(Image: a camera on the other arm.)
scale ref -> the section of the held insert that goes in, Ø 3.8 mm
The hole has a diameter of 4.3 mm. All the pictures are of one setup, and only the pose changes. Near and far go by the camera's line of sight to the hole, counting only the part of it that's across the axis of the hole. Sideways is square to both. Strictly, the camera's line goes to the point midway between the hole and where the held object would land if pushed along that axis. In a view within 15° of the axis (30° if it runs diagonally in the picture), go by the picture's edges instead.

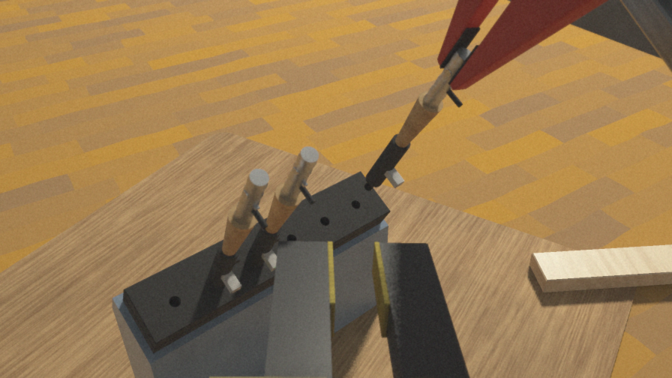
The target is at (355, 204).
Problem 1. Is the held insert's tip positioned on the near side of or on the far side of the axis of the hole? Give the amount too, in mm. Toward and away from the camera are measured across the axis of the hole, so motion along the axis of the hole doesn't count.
near side, 0.2 mm

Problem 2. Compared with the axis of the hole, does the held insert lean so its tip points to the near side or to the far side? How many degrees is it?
0 degrees
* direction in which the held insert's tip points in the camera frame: [-0.31, 0.49, 0.81]
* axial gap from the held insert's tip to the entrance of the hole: 15.8 mm

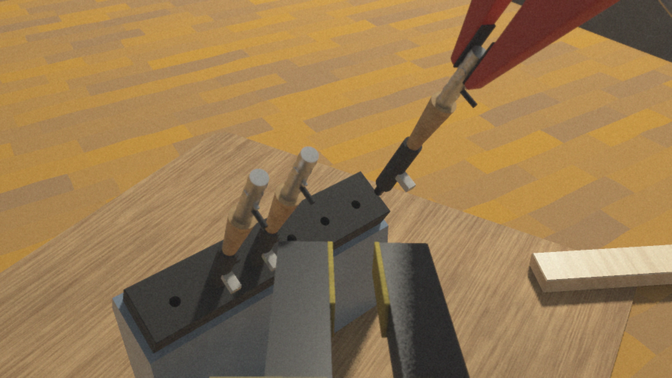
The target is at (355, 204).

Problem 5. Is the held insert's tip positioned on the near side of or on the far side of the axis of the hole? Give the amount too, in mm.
near side, 3.2 mm

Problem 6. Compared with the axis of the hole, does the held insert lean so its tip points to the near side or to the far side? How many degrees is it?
near side, 1 degree
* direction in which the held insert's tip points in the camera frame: [-0.31, 0.50, 0.81]
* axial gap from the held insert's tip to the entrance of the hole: 21.2 mm

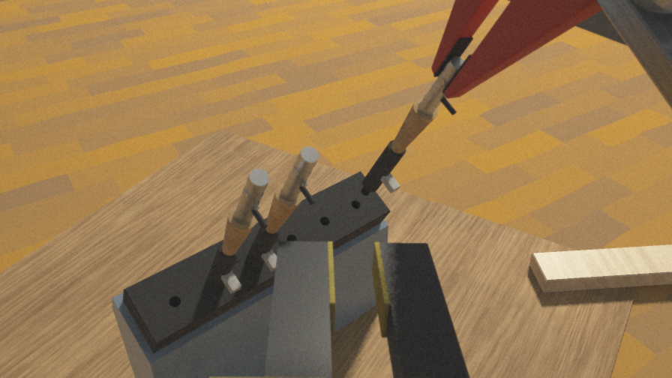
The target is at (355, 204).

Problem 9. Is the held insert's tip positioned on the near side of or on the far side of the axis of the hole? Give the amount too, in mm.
0.0 mm

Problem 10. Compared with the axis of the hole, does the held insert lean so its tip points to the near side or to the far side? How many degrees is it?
0 degrees
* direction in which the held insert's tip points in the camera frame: [-0.31, 0.49, 0.82]
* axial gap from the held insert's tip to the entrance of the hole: 11.5 mm

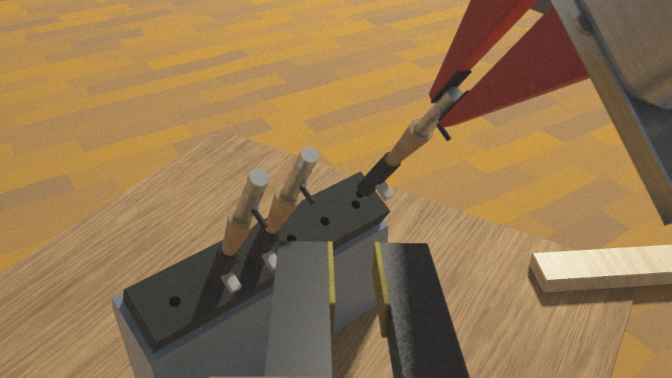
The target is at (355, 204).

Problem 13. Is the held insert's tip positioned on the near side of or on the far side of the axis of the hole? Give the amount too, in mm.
far side, 0.7 mm

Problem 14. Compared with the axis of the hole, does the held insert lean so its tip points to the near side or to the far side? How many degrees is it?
far side, 5 degrees
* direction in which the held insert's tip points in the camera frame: [-0.33, 0.38, 0.86]
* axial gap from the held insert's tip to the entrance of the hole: 7.1 mm

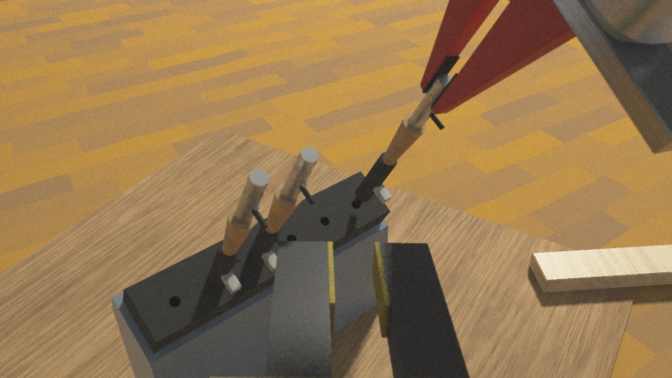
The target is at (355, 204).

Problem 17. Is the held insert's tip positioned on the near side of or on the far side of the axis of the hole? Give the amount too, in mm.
0.0 mm

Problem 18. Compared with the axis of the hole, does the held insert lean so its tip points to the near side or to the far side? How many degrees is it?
0 degrees
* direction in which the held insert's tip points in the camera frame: [-0.31, 0.49, 0.82]
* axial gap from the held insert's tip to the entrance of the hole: 2.8 mm

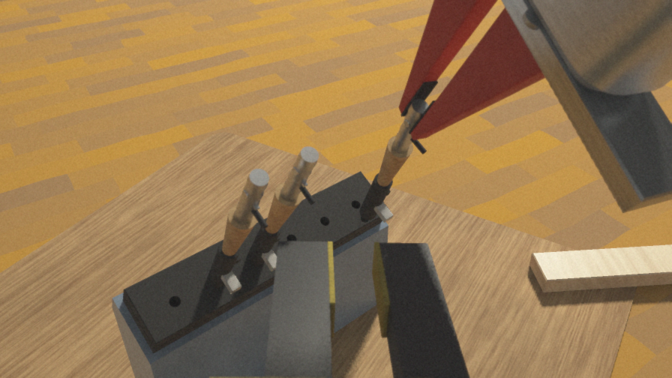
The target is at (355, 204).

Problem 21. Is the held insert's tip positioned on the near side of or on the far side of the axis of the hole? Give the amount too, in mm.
near side, 4.7 mm

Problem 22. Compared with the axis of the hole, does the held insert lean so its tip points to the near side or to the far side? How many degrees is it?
far side, 7 degrees
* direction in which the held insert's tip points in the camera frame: [-0.17, 0.47, 0.87]
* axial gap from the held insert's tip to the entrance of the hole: 2.1 mm
